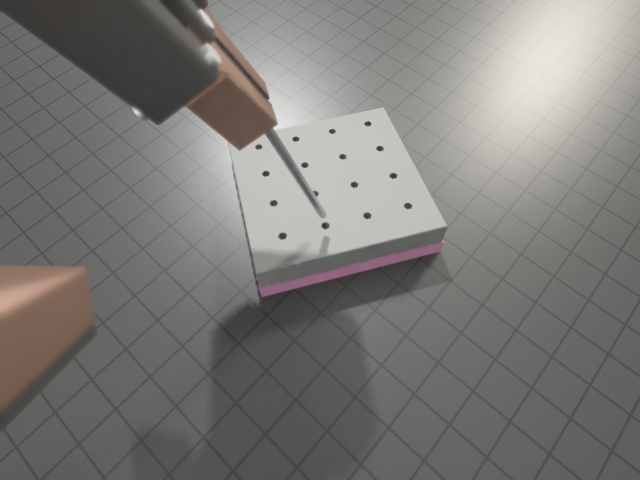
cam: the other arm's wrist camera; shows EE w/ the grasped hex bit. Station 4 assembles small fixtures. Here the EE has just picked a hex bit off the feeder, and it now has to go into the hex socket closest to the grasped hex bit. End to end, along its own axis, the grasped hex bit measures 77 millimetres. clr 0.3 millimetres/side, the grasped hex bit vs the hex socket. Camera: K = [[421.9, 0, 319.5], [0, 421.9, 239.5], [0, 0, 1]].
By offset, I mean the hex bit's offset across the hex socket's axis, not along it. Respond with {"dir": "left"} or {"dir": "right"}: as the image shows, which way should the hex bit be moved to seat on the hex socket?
{"dir": "right"}

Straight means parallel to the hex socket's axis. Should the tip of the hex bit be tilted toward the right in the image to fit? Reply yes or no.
no
